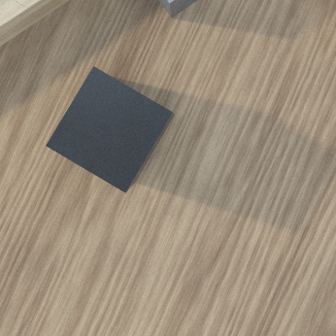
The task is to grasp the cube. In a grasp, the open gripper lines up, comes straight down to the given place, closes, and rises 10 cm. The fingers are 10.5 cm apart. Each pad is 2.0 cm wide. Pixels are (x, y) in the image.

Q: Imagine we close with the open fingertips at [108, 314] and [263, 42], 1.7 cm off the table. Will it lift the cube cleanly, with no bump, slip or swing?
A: No.
